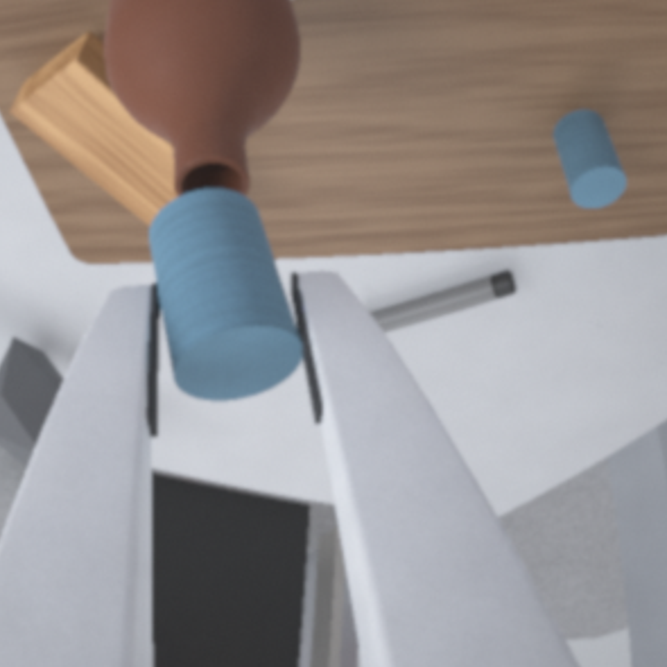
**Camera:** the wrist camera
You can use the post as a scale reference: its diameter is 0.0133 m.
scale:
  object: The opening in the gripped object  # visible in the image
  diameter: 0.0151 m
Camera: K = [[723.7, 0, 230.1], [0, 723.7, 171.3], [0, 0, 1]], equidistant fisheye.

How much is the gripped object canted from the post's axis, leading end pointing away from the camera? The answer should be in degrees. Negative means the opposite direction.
0
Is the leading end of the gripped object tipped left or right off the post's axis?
left
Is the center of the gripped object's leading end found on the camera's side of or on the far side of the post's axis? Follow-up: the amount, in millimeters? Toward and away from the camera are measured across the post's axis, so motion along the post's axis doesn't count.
2 mm to the far side
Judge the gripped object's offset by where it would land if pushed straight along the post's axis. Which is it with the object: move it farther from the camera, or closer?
Move it closer to the camera, 2 mm.
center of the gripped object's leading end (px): (204, 229)
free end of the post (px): (212, 186)
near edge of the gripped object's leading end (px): (201, 188)
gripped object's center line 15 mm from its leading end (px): (222, 298)
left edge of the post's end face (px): (174, 188)
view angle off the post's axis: 43 degrees
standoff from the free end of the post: 8 mm
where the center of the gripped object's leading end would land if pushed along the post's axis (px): (202, 195)
